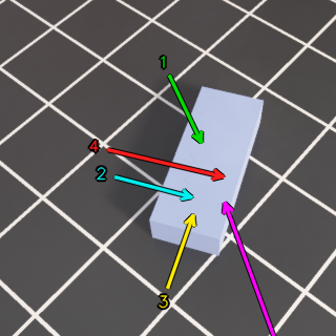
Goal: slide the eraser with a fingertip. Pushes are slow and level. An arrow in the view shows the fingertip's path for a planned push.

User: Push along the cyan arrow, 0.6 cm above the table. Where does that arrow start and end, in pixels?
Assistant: From (115, 177) to (191, 197)

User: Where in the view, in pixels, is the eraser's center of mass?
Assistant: (209, 166)

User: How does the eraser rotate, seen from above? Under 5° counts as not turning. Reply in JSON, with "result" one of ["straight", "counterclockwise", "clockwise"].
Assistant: {"result": "counterclockwise"}
